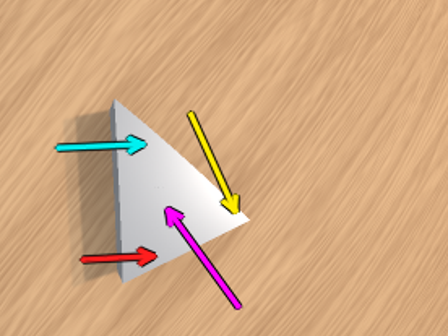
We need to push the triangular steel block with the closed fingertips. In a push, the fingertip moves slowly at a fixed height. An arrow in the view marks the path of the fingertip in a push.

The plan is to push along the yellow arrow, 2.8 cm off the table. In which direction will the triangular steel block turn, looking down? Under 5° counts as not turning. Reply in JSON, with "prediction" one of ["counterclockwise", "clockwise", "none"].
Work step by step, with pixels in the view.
The push goes from (190, 113) to (235, 210).
In the view, it goes mostly down.
The center of mass is at (159, 199). Projected to the push's height, it's at (163, 200).
The push's line passes right of the center of mass.
Pushing down, right of the center of mass, turns it clockwise.
Answer: {"prediction": "clockwise"}
